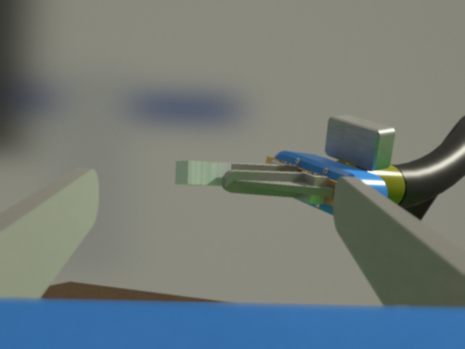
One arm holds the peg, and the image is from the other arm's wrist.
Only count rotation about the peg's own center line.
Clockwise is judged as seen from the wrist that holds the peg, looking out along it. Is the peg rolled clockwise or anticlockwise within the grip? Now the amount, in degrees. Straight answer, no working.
16° clockwise

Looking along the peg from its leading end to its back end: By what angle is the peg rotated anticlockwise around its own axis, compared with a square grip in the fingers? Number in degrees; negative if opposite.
16
